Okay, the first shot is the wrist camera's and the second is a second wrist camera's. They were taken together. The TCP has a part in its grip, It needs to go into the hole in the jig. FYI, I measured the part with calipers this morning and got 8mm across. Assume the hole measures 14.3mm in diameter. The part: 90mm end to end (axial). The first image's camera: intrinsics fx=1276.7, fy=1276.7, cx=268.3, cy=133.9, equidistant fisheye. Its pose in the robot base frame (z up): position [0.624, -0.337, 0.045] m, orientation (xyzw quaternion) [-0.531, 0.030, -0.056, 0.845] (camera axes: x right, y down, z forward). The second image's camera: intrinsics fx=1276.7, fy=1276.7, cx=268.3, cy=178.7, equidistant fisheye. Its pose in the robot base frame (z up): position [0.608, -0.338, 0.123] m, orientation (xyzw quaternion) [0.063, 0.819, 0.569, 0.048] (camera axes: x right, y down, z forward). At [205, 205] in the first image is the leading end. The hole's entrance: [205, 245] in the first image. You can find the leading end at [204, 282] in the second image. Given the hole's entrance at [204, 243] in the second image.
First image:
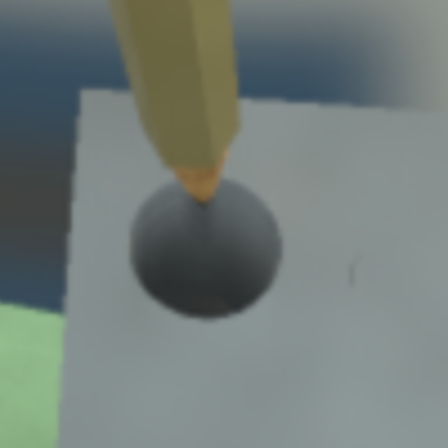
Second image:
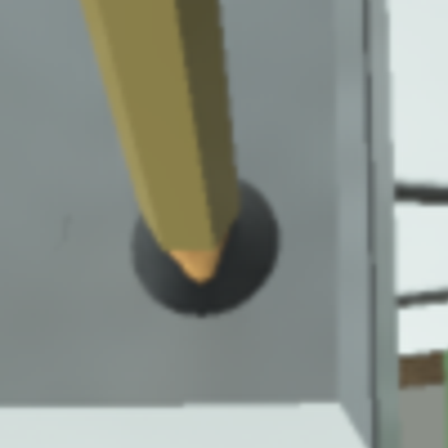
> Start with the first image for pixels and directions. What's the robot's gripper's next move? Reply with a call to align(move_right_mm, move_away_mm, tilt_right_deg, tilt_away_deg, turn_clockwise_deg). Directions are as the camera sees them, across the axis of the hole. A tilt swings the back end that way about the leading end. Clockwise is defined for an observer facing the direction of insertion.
align(0.8, -3.8, 8, 4, 0)
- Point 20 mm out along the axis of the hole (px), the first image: [226, 156]
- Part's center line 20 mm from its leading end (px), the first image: [189, 119]
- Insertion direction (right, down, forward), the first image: [-0.13, 0.43, 0.89]
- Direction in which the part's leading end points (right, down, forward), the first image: [0.02, 0.39, 0.92]
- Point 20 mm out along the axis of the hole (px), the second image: [153, 167]
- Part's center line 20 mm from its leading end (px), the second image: [188, 201]
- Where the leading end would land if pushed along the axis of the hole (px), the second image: [205, 283]
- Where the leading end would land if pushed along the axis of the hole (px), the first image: [205, 206]
